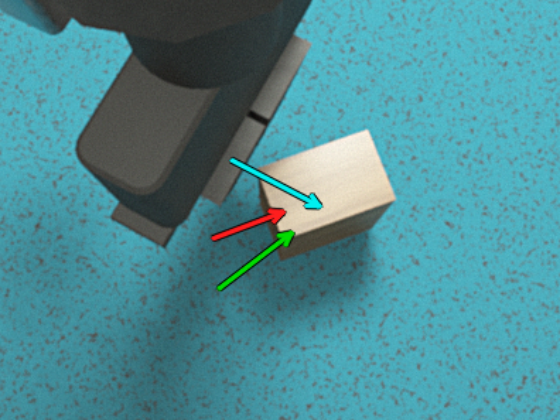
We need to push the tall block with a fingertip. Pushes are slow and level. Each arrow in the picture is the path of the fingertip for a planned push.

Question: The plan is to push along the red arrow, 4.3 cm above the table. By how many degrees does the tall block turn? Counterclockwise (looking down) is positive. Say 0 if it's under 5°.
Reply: 0
